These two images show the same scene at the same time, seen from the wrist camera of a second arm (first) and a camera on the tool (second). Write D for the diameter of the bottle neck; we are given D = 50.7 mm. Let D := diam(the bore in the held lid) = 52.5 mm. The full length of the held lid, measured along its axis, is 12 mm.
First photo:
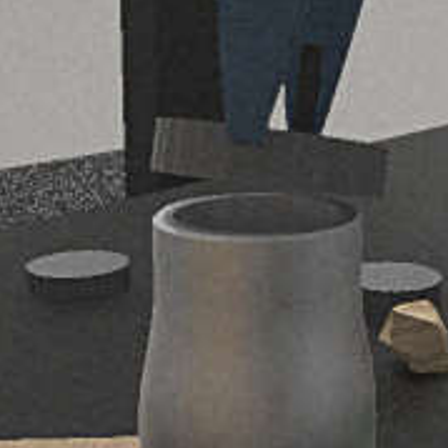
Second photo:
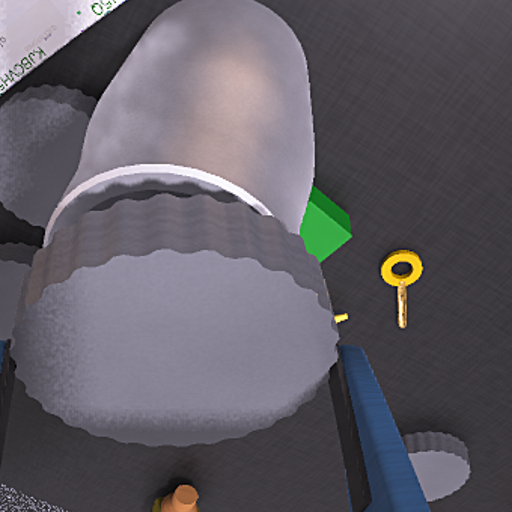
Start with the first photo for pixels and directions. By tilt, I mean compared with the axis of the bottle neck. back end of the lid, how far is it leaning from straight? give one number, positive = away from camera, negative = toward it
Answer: +9.5°

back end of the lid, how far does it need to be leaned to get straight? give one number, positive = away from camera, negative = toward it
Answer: -9.5°

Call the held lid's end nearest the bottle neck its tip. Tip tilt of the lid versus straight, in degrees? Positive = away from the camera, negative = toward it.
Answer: -9.5°

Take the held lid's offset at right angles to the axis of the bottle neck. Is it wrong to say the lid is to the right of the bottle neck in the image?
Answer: No

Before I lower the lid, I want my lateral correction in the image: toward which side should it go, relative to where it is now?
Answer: The left.

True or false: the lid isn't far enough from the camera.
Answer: False

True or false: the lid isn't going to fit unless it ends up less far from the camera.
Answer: True

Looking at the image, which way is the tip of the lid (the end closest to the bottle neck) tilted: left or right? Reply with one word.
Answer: left

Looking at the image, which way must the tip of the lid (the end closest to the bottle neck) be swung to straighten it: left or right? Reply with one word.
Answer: right
